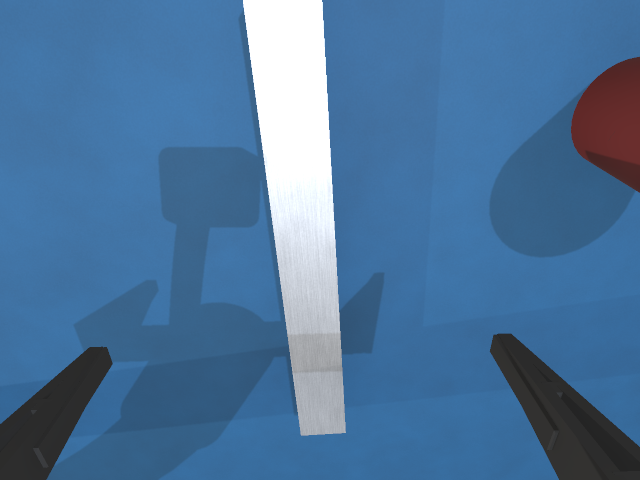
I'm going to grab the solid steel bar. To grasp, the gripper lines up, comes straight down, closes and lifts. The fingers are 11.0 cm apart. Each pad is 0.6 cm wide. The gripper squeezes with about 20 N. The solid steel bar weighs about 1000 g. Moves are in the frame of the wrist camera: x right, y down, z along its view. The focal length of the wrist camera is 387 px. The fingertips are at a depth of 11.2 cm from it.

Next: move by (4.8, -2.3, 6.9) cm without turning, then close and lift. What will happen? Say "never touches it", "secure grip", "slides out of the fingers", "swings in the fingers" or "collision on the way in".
collision on the way in

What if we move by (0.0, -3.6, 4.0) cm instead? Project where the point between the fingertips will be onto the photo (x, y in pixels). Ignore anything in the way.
(306, 228)

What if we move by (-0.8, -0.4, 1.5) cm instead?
(278, 324)

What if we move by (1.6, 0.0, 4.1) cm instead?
(345, 319)

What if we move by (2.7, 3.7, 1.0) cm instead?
(387, 458)

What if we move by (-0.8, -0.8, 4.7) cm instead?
(287, 296)

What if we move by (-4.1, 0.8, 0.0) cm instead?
(158, 377)

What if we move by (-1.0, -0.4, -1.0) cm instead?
(262, 345)
